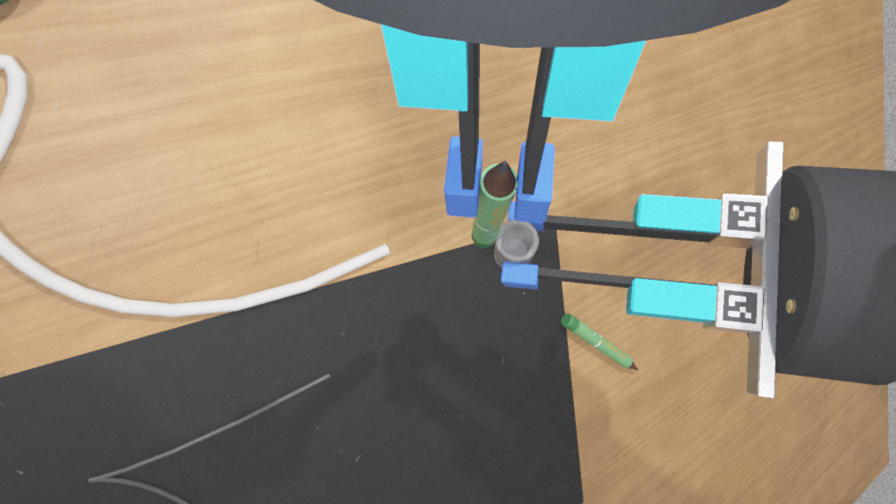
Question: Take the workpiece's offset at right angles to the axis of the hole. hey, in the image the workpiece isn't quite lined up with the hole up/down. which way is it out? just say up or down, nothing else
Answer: up

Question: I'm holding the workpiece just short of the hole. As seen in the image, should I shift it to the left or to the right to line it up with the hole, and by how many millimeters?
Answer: To the right, 13.7 mm

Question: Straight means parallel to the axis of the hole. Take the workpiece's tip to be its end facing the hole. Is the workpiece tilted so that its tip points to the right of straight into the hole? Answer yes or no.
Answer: no
